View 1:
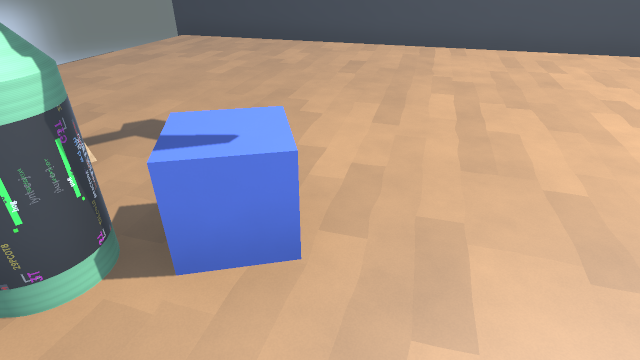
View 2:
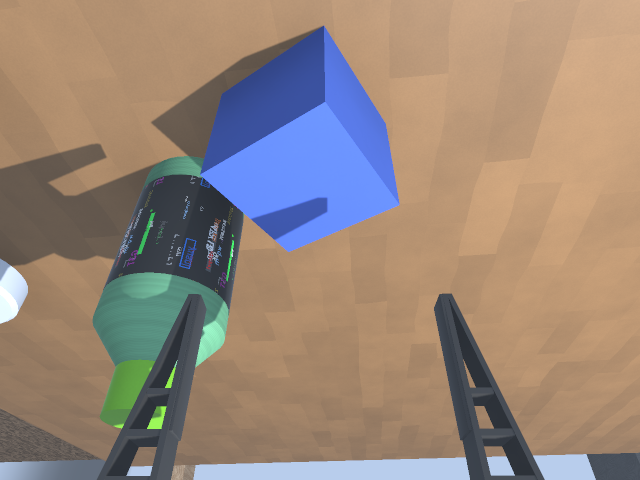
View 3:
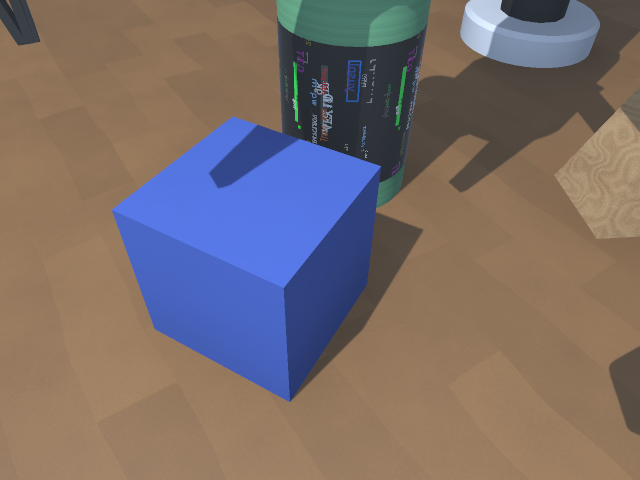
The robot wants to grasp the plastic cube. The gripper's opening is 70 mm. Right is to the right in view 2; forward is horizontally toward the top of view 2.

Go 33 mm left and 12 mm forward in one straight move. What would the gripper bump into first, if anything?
Nothing
